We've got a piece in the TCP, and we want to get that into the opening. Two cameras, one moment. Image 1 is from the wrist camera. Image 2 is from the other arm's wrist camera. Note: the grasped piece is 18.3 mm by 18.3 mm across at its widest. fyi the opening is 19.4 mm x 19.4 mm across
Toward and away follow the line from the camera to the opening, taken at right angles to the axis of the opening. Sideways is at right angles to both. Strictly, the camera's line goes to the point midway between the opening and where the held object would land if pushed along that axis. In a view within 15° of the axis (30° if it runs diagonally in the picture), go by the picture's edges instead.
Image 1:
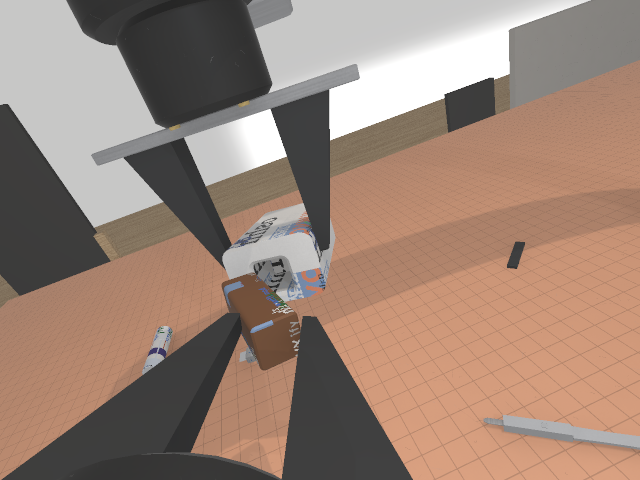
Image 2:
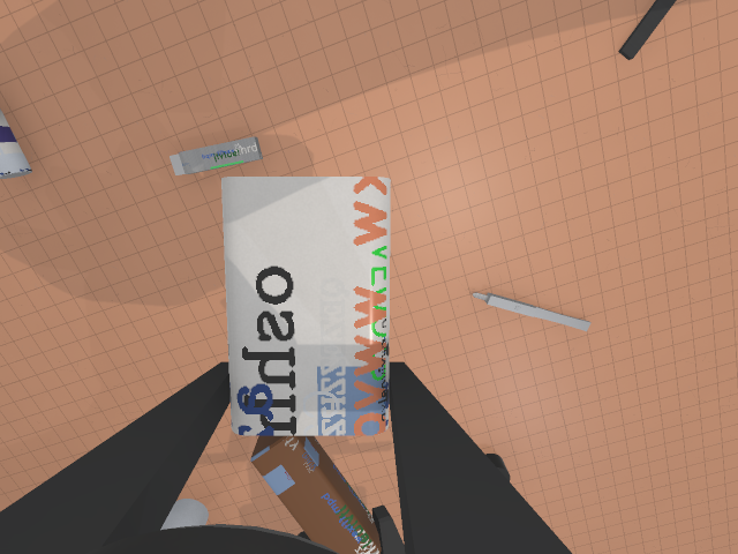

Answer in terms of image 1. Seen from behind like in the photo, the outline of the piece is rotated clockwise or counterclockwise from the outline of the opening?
clockwise
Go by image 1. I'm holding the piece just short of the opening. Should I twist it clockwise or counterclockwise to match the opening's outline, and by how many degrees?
Counterclockwise, 5.6 degrees.
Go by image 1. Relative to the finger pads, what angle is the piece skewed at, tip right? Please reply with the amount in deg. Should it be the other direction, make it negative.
-26.6
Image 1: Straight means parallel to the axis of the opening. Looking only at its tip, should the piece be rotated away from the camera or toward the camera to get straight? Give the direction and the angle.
Toward the camera, 25.2°
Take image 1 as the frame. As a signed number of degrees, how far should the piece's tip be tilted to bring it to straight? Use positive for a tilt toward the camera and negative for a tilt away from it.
+25.2°
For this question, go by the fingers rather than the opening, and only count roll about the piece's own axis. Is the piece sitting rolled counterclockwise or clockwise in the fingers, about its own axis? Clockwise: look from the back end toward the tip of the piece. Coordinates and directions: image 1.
counterclockwise
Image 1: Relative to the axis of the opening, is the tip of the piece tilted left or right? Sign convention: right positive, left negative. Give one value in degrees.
-23.0
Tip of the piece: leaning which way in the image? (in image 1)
Left
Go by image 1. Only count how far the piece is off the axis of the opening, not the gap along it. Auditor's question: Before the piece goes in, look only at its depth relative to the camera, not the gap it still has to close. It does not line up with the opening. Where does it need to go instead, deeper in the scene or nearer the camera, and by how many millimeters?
Nearer the camera, 10.8 mm
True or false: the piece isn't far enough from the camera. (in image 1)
False
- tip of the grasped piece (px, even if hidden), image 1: [242, 292]
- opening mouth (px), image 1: [273, 277]
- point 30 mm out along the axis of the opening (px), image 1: [257, 306]
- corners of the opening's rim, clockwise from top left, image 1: [250, 265], [284, 257], [295, 289], [262, 296]
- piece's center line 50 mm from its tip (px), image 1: [272, 332]
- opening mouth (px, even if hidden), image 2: [312, 405]
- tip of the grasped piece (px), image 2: [273, 433]
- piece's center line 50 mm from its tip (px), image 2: [348, 534]
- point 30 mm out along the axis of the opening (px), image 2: [313, 482]
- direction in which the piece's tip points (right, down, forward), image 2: [-0.55, -0.82, -0.12]
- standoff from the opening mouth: 10.9 mm
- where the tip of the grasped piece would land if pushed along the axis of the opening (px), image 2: [272, 405]
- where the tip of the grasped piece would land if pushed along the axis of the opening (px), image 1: [248, 283]
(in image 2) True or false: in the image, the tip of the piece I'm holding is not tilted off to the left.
False
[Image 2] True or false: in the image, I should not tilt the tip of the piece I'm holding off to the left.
True
